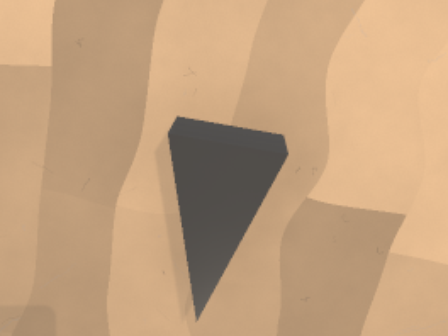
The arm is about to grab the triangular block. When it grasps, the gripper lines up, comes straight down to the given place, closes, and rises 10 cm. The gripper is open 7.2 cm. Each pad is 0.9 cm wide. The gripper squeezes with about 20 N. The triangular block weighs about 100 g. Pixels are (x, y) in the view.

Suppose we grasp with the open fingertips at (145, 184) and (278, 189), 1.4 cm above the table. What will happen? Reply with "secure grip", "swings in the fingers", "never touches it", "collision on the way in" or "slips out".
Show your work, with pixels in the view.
Way in: clear.
The fingers overlap it by 2.4 cm from their tips.
Width at the pads: 4.2 cm
Once gripped, the pads press on it about 15° from head-on.
Weight: about 100 g
Center of mass: (218, 193), 0.2 cm horizontally from the middle of where it's gripped
The pads can hold that.
Answer: secure grip
